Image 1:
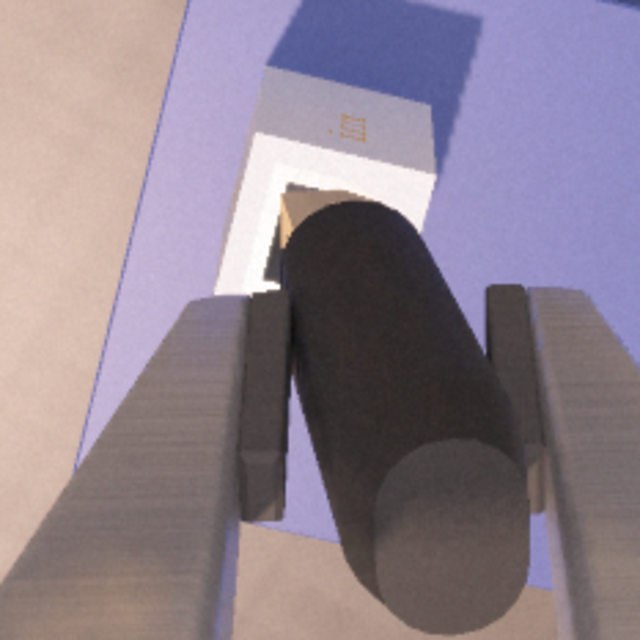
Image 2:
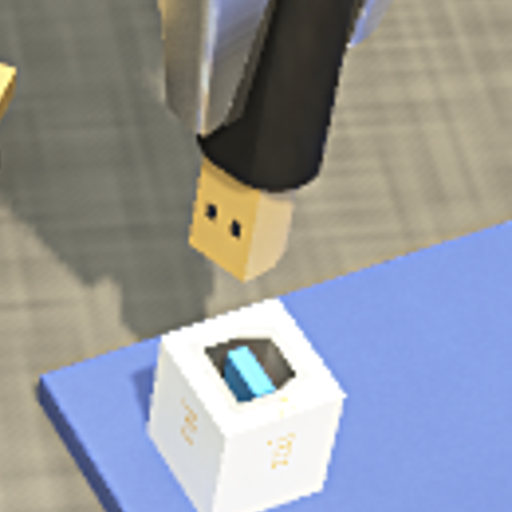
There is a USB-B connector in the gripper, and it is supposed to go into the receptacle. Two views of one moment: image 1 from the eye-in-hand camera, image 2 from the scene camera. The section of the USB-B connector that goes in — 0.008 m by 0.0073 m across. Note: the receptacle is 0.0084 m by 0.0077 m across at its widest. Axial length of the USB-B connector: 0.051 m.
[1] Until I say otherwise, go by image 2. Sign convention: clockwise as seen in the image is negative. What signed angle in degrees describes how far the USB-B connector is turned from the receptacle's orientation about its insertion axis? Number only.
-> 16

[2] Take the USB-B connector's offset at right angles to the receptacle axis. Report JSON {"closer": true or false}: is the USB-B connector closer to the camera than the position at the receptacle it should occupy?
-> {"closer": false}

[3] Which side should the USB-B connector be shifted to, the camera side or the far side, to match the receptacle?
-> The camera side, 4.0 mm.

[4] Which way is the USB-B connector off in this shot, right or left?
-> It's off to the left.

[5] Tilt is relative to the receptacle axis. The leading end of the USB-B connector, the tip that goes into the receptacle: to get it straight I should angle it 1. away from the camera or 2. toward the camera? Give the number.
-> 1

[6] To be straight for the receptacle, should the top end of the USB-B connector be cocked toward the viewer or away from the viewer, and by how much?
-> Toward the viewer, 10°
